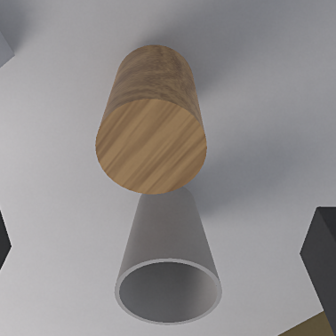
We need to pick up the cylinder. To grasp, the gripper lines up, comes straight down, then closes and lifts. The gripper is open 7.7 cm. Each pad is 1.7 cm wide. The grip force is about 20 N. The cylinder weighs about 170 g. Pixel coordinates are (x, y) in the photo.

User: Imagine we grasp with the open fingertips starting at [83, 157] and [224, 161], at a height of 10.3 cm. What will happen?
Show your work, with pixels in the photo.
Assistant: Way in: clear.
Between the pads: nothing. They close 0.4 cm short of it.
Answer: The fingers miss it, and close on air.
